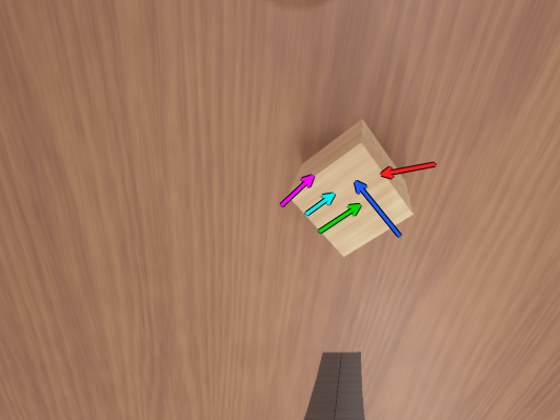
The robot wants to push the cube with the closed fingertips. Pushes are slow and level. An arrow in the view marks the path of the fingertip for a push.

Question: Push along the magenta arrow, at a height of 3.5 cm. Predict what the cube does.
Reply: It slides, and turns clockwise by about 25° (seen from above).
